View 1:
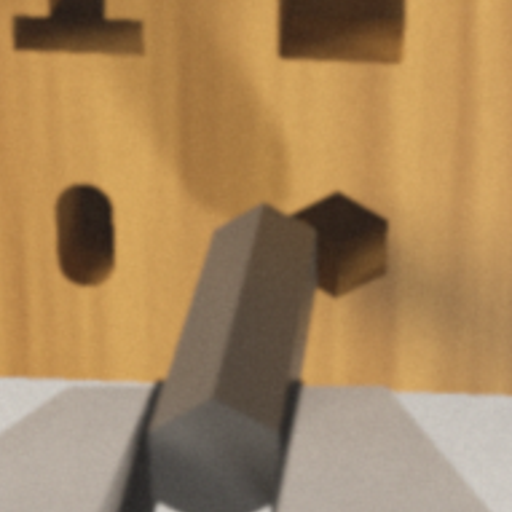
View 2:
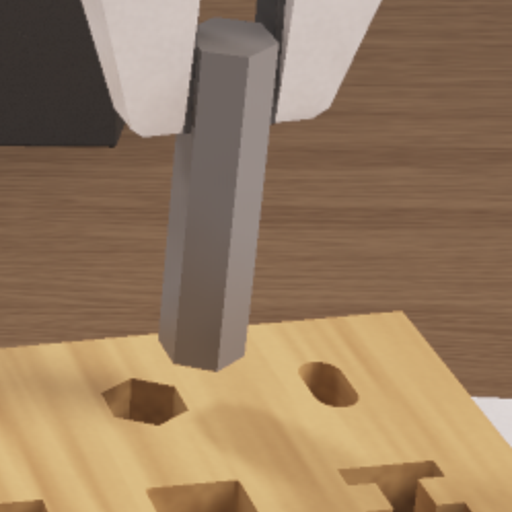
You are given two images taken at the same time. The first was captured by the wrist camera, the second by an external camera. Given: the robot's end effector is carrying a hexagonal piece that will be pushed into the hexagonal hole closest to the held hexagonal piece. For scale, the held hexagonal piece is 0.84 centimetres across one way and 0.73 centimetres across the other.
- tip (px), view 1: (265, 257)
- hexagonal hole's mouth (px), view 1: (336, 245)
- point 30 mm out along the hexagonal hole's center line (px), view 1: (314, 425)
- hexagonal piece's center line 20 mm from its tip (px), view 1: (239, 364)
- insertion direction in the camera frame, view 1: [0.00, -0.43, 0.90]
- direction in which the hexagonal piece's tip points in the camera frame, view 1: [0.00, -0.39, 0.92]
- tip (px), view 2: (201, 348)
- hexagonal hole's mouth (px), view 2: (144, 401)
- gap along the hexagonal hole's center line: 6.9 mm
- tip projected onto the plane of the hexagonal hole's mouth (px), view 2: (196, 406)
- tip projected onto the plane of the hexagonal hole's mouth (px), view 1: (273, 222)

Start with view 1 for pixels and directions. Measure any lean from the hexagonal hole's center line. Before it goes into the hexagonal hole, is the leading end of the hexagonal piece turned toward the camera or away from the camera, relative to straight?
away

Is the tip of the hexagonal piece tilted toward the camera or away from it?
away

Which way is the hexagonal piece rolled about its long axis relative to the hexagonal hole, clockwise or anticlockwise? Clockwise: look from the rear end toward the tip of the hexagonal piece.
anticlockwise

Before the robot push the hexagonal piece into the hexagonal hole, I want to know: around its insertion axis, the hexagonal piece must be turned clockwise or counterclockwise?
Clockwise

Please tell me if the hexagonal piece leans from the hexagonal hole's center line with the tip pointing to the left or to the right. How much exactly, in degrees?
0.7° right

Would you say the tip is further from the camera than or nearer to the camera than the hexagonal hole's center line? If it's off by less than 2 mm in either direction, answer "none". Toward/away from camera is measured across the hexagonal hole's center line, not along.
none

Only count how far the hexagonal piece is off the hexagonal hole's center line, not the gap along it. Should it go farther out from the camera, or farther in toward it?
Farther out from the camera, 1.0 mm.
